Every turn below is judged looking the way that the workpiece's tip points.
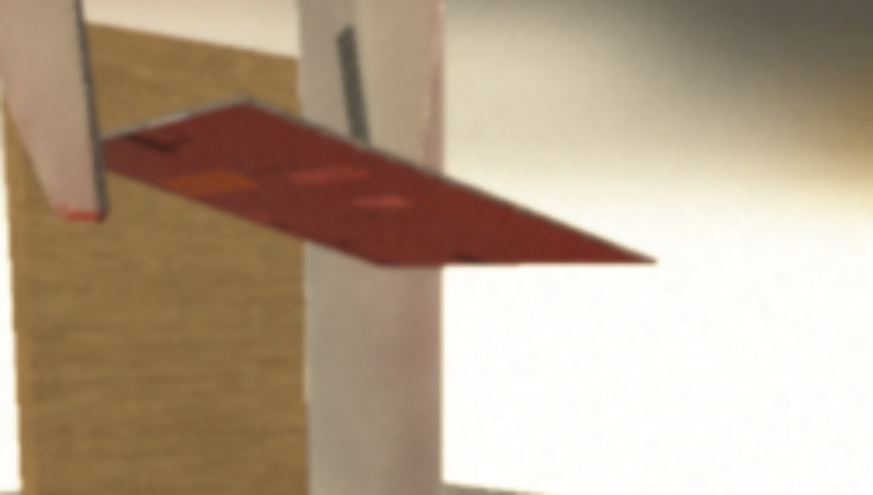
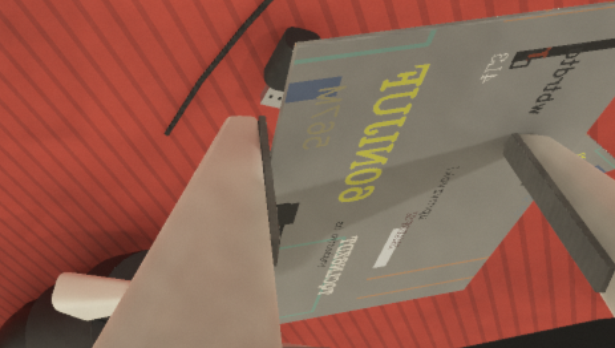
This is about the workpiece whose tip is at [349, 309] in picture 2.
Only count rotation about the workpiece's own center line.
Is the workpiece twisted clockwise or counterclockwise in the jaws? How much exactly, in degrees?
16.0° counterclockwise
